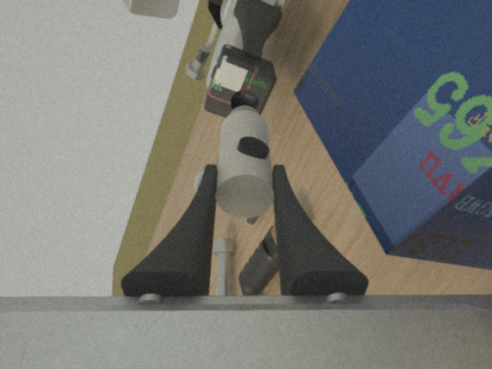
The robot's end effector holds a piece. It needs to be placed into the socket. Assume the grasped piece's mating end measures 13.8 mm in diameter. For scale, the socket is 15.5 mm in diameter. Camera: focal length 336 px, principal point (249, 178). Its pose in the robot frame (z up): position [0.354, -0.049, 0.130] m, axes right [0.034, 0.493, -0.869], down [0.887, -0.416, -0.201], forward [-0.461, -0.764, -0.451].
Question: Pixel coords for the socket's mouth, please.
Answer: (244, 102)
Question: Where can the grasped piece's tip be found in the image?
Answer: (244, 115)
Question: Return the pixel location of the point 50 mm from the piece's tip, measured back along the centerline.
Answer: (244, 190)
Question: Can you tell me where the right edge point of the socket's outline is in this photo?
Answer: (258, 102)
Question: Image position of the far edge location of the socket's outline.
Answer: (244, 115)
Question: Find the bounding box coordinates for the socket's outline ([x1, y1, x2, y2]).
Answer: [230, 89, 258, 115]
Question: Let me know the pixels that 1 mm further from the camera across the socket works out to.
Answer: 1.7
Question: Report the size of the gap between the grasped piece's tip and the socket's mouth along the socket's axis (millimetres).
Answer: 38 mm
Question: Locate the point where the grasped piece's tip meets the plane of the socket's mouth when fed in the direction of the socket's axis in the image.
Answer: (244, 83)
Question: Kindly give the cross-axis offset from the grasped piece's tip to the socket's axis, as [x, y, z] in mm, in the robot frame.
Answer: [4.7, -8.6, -4.6]
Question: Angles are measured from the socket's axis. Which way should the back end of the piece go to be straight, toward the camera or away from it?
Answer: Toward the camera, by 2.3°.
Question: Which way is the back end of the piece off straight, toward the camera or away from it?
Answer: Away from the camera, by 2.3°.
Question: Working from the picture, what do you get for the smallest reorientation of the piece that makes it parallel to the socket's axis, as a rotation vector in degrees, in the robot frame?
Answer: [0, -1, 2]
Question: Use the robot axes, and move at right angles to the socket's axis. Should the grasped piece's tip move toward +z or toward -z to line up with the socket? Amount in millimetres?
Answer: -z, 5 mm
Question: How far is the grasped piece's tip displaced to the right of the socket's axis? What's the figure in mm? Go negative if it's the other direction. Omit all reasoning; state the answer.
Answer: 0
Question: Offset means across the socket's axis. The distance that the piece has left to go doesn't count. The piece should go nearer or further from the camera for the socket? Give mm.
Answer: Further, 11 mm.
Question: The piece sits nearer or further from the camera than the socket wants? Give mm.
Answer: Nearer, 11 mm.
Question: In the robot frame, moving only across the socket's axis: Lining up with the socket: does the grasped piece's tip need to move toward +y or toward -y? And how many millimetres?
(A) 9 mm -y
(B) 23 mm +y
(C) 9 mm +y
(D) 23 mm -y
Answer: A
